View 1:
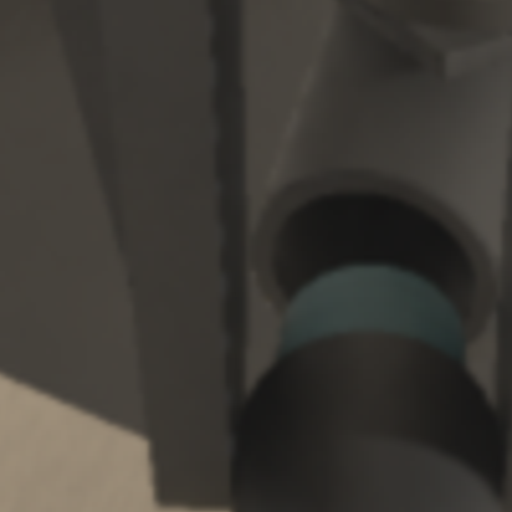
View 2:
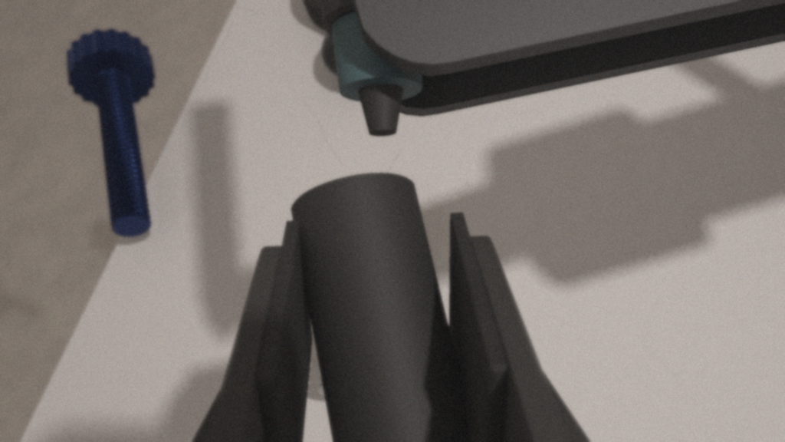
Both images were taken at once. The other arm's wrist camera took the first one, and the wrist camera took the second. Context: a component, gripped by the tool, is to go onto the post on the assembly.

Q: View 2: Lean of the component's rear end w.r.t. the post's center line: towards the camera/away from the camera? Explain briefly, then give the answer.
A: If it were straight, the component would be seen about 81° from end-on
It's seen about 70° from end-on
Its rear end leans 81 - 70 = 11° towards the camera, so its leading end points away from the camera
So: Towards

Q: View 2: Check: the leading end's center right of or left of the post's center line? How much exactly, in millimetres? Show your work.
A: Leading end at (353, 198), post at (382, 133)
Gap along the axis ≈ 9.2 mm
Pushed straight on, it lands at (350, 134)
Its miss has a component of 32.5 px left
Scale that way ≈ 6.93 px/mm
Offset = 32.5 / 6.93 = 4.7 mm
So: 4.7 mm left
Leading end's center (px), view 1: (373, 275)
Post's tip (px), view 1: (373, 291)
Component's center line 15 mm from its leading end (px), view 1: (416, 138)
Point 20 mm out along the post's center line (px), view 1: (377, 135)
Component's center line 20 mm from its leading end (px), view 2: (382, 335)
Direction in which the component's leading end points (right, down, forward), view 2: [-0.21, -0.93, 0.30]
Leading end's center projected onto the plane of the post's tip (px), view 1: (371, 350)
